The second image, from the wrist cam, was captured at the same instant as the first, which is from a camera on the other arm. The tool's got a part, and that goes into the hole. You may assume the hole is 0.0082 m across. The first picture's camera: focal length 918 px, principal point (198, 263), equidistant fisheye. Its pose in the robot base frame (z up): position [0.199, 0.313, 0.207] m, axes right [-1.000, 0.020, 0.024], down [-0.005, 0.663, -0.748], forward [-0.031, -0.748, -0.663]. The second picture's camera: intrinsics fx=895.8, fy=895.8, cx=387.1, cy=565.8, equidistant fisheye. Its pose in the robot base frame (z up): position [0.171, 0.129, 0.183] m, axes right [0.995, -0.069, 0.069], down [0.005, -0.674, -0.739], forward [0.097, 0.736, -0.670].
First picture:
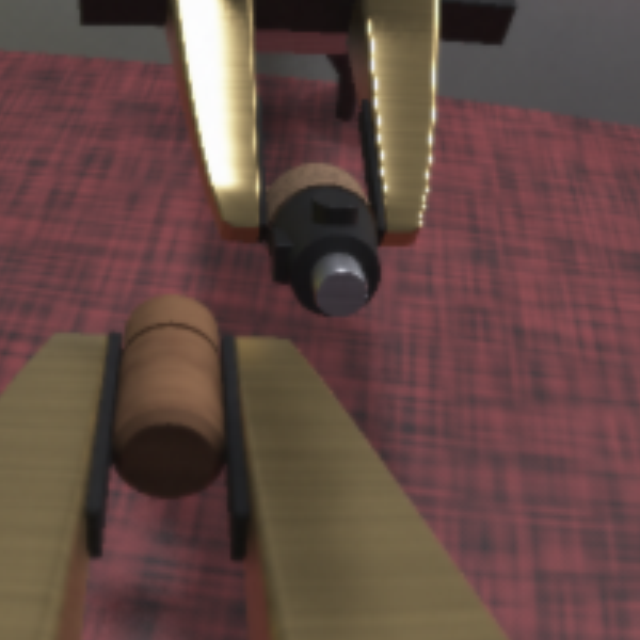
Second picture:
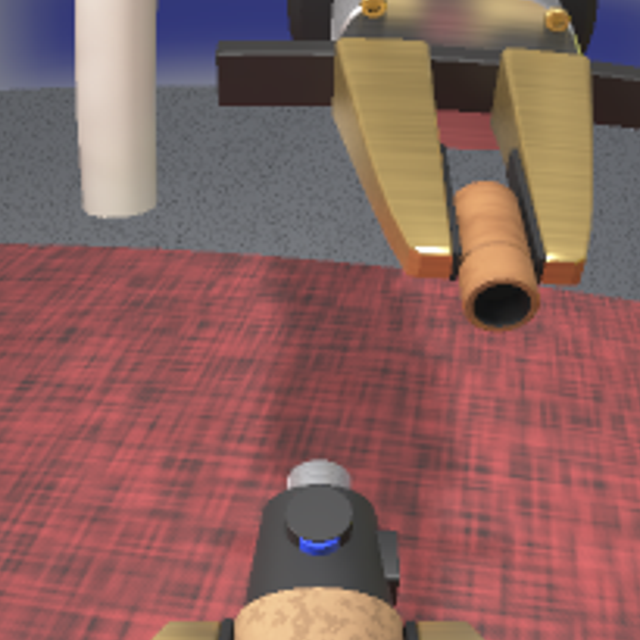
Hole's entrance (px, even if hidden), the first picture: (171, 334)
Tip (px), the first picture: (342, 294)
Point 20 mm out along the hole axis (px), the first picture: (173, 261)
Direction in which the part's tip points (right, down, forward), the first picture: [0.01, 0.43, -0.90]
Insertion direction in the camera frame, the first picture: [0.01, 0.43, -0.90]
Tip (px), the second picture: (319, 479)
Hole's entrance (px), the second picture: (501, 305)
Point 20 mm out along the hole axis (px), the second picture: (520, 414)
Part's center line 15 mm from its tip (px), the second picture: (318, 584)
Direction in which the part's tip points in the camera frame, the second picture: [-0.04, -0.85, 0.52]
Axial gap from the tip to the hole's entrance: 25.2 mm
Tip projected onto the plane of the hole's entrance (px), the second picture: (321, 337)
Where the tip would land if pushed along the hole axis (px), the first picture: (373, 389)
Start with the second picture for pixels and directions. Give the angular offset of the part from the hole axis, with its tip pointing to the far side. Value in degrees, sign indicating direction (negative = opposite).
0.0
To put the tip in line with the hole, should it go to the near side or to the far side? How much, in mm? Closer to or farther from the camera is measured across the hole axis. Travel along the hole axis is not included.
3.5 mm to the near side
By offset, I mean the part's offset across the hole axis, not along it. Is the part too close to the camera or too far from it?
Too far
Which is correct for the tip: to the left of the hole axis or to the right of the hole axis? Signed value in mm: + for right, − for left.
-25.4
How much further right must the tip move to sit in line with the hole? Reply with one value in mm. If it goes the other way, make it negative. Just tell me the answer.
25.4
